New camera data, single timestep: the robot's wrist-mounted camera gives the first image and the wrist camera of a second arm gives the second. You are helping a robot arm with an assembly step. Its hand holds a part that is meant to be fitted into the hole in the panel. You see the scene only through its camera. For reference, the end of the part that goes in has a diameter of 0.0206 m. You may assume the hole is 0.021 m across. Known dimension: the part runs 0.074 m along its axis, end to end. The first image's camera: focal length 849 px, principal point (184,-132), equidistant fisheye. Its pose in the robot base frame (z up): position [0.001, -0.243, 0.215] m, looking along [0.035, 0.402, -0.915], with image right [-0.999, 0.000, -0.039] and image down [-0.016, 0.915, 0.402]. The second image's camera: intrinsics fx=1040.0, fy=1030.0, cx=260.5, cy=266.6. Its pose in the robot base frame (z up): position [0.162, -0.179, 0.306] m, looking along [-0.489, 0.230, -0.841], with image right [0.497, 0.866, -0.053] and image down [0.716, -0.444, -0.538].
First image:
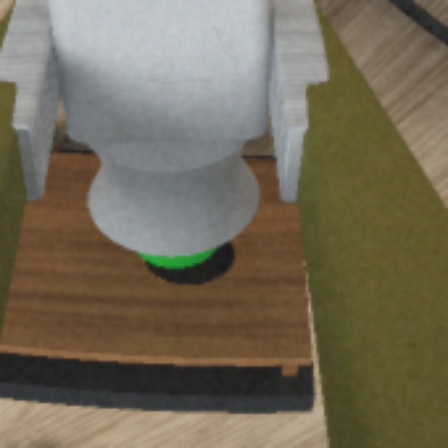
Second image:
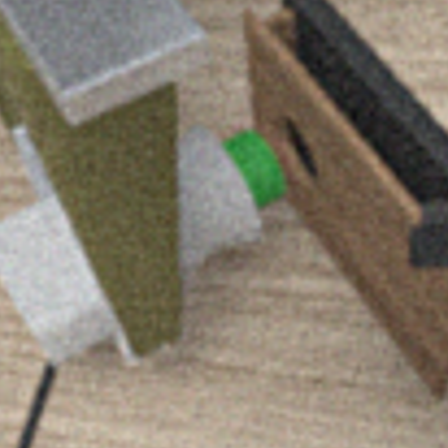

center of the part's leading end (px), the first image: (176,234)
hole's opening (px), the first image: (189,247)
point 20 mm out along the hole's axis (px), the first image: (189,187)
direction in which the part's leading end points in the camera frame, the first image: [0.04, 0.93, 0.38]
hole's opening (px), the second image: (296,152)
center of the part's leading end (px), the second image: (266,162)
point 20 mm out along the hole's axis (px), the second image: (232,183)
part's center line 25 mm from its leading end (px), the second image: (184,206)
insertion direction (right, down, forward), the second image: [0.87, -0.44, 0.23]
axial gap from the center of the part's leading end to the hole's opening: 11 mm
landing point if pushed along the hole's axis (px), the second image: (301,145)
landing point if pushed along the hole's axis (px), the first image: (176,265)

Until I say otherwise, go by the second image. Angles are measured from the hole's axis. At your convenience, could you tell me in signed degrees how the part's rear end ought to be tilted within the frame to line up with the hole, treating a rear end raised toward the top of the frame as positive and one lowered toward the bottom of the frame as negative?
+3°

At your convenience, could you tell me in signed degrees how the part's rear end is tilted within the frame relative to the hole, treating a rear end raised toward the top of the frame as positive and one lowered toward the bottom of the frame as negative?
-3°

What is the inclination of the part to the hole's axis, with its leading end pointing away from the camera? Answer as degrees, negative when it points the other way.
0

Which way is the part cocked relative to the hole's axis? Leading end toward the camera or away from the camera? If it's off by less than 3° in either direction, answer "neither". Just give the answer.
neither

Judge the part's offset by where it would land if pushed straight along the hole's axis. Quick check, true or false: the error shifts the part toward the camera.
True

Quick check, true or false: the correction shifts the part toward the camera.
False

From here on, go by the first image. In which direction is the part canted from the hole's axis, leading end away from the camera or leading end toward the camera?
toward
